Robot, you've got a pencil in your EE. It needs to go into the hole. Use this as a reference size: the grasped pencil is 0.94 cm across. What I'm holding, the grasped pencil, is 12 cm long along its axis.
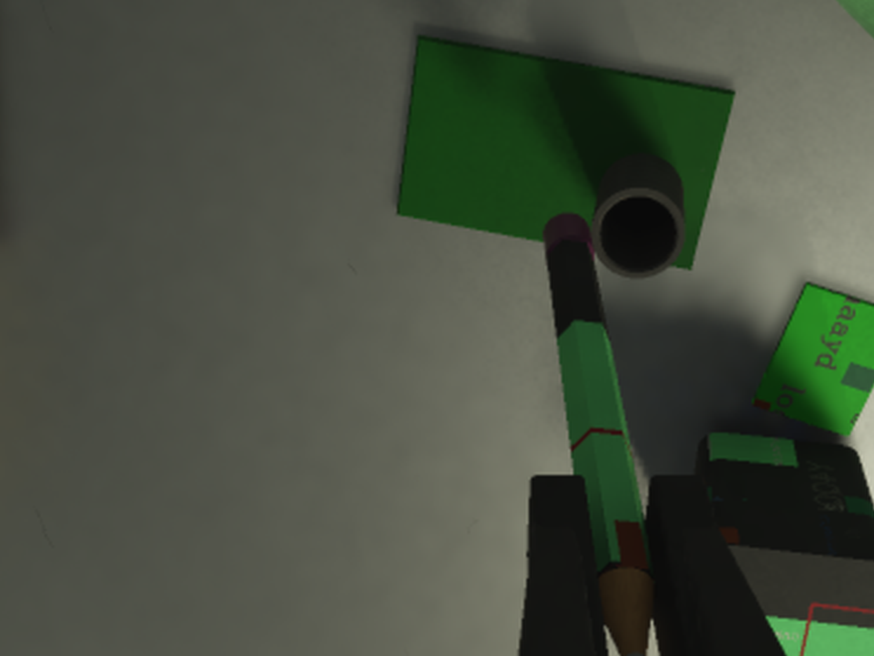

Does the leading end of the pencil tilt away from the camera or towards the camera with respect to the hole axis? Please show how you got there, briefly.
Leading end at (566, 232)
50 mm back along its center line: (587, 367)
If it were straight, that would be at (542, 325)
The difference has a component of 37.3 px away from the camera
At about 5.65 px/mm, that's 37.3 / 5.65 = 6.6 mm
Its tail end leans asin(6.6 / 50) = 8° that way, so its leading end points towards the camera
Answer: Towards

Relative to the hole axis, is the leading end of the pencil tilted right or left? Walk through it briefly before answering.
Leading end at (566, 232)
50 mm back along its center line: (587, 367)
If it were straight, that would be at (542, 325)
The difference has a component of 50.9 px right
At about 6.13 px/mm, that's 50.9 / 6.13 = 8.3 mm
Its tail end leans asin(8.3 / 50) = 10° that way, so its leading end points left
Answer: Left

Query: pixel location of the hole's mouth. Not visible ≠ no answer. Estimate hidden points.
(637, 234)

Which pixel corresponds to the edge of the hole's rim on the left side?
(599, 228)

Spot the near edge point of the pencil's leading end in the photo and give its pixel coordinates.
(568, 215)

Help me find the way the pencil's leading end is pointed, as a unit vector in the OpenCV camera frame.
[0.00, -0.59, 0.81]

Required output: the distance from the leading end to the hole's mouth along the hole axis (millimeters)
3.2 mm
